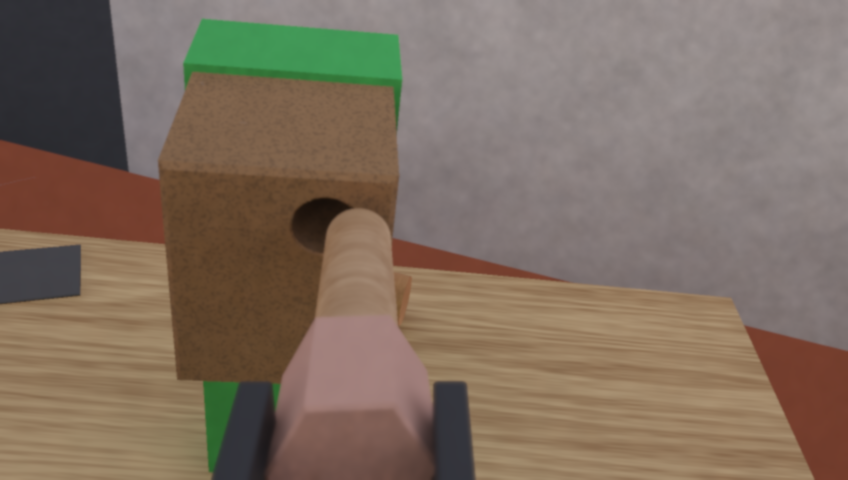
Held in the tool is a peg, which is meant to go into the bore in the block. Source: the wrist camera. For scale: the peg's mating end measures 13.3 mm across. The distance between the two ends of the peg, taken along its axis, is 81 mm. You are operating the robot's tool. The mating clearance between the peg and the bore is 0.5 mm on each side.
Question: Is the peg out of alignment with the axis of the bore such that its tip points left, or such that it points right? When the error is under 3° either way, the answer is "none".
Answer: none

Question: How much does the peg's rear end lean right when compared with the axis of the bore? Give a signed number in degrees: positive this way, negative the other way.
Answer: -0.9

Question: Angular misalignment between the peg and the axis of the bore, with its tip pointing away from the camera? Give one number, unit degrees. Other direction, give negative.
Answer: 16.5

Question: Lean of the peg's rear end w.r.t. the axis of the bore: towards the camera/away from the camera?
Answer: towards

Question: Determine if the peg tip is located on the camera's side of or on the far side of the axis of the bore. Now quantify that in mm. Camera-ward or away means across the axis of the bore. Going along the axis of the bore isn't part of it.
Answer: 0 mm
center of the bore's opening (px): [325, 227]
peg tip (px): [358, 239]
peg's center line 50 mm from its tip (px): [355, 349]
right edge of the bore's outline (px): [359, 228]
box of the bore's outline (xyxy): [291, 198, 359, 254]
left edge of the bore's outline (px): [291, 226]
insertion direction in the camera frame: [-0.06, -0.59, 0.81]
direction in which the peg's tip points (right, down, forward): [-0.06, -0.33, 0.94]
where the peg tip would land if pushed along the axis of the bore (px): [358, 229]
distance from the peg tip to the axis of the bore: 7 mm
